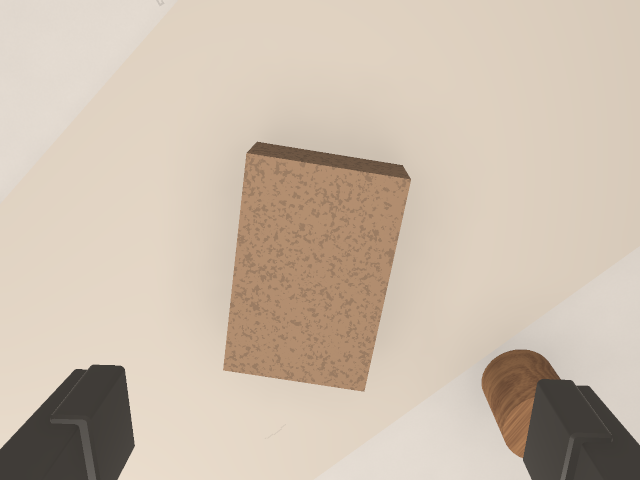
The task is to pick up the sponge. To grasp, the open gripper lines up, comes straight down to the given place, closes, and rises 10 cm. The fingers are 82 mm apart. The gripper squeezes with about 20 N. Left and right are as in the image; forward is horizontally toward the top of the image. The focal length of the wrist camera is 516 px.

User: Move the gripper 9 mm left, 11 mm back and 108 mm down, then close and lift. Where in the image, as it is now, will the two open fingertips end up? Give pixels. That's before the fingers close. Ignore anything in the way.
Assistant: [210, 261] and [409, 266]

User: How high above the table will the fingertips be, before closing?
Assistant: 15 mm

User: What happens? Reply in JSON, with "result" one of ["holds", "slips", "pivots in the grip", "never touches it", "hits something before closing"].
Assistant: {"result": "holds"}
